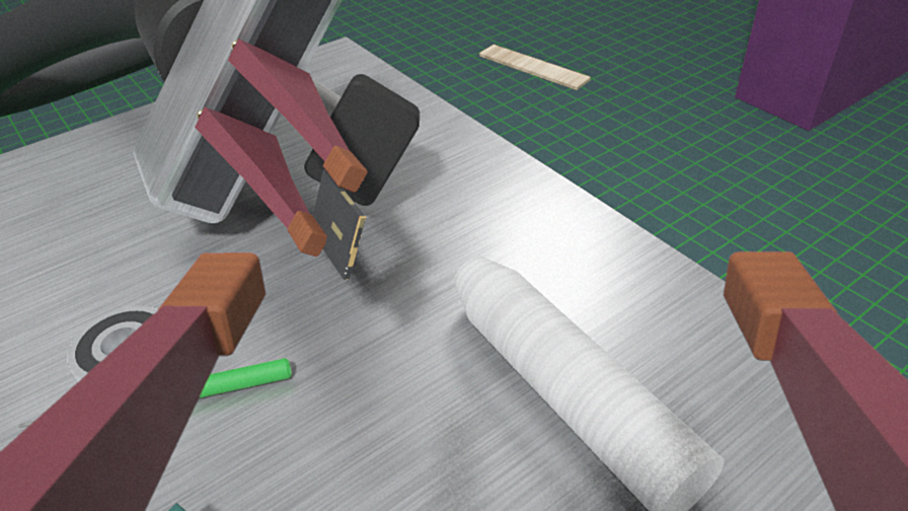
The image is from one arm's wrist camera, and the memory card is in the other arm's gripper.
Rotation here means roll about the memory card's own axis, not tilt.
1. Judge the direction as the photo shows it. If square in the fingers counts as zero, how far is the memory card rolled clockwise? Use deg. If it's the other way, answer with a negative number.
-18
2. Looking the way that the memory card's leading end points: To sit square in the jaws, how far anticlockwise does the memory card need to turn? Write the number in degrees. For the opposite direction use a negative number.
18
